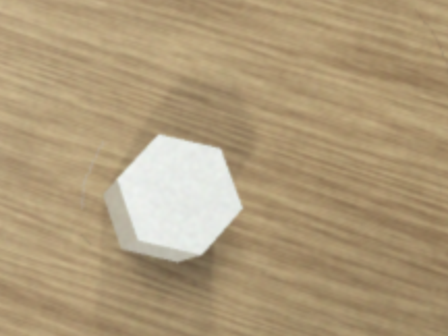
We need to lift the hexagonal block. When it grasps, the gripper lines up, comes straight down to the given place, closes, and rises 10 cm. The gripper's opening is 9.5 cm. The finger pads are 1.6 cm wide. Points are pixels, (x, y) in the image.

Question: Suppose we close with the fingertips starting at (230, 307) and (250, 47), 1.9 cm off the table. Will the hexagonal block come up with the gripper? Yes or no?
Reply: No
